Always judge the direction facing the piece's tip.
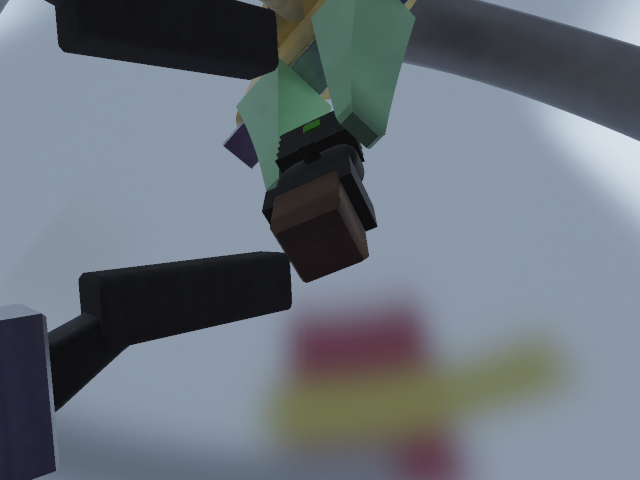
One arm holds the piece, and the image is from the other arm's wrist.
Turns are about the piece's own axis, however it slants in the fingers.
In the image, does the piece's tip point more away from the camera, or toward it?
Toward

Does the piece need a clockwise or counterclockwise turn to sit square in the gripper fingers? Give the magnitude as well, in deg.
21.4 degrees counterclockwise

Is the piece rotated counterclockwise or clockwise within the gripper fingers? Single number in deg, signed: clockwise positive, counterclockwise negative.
21.4
